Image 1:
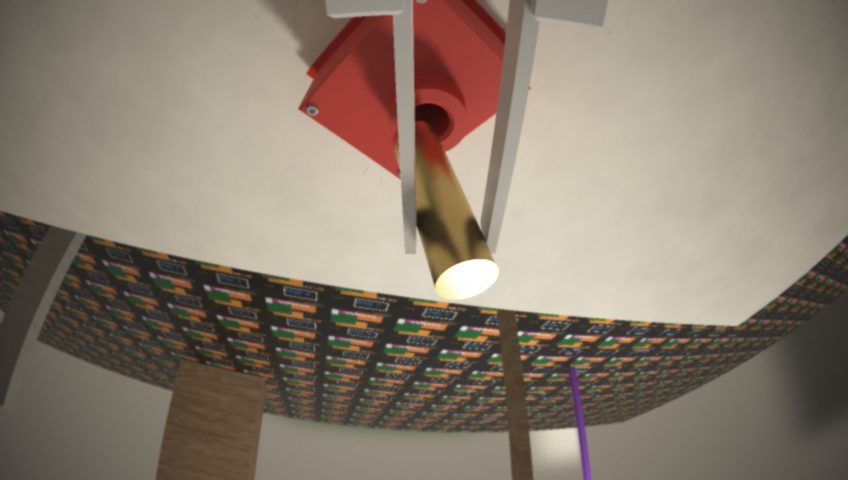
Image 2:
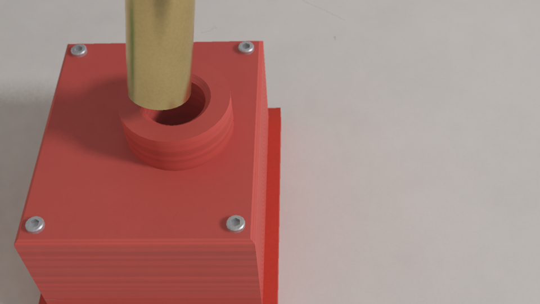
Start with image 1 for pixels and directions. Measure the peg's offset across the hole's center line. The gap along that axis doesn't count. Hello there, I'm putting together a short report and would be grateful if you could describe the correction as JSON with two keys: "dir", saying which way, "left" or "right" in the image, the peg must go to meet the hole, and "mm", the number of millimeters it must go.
{"dir": "right", "mm": 5}

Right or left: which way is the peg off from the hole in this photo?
It's off to the left.

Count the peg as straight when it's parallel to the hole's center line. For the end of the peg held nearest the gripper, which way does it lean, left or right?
right

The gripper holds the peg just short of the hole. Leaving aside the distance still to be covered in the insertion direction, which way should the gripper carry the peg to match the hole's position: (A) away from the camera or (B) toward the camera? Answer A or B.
B
